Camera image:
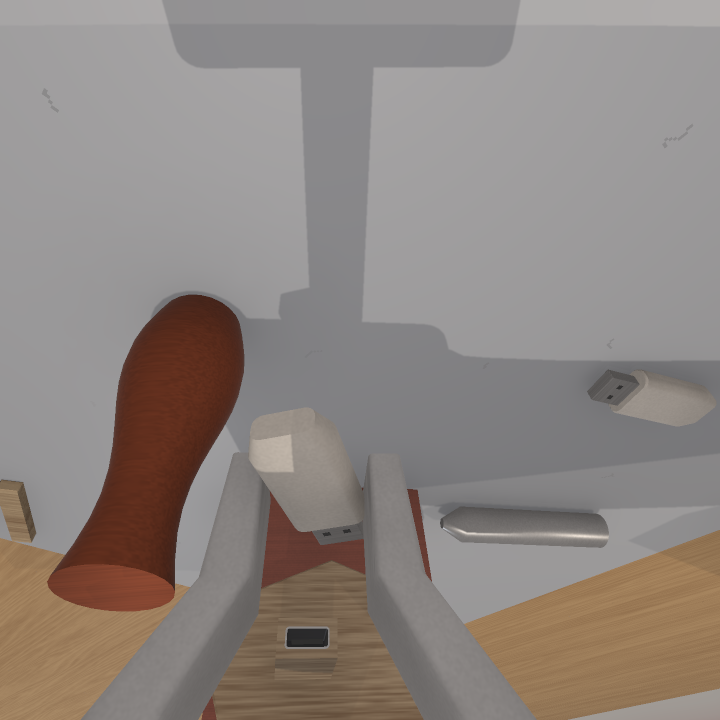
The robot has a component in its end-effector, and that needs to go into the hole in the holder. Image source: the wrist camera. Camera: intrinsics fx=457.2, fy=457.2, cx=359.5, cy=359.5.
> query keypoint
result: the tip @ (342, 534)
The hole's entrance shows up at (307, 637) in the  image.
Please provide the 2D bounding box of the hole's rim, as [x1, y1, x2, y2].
[286, 628, 327, 647]

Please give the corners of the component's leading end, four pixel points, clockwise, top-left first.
(320, 529), (363, 523), (364, 539), (320, 545)

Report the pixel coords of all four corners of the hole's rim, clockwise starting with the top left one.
(287, 628), (327, 628), (327, 646), (286, 647)

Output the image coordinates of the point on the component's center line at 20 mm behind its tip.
(321, 496)

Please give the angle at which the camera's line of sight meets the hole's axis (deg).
17

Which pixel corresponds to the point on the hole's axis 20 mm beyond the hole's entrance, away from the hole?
(311, 613)

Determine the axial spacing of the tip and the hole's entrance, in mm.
42.7

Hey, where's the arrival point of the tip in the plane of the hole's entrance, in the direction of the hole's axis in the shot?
(327, 596)

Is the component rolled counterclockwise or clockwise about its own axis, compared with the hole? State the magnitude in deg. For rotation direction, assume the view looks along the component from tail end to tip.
0°

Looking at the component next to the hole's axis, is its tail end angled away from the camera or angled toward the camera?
toward

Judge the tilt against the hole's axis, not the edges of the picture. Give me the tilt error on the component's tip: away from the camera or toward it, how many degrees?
Away from the camera, 5°

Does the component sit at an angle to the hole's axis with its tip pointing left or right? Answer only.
right

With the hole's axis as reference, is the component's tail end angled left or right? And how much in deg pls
20° left

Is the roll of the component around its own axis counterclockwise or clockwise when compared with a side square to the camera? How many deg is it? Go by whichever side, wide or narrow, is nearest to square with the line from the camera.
25° clockwise

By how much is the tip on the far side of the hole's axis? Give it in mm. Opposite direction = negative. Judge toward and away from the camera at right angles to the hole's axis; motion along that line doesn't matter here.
13.0

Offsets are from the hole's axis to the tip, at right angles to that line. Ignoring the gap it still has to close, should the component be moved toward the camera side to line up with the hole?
Yes
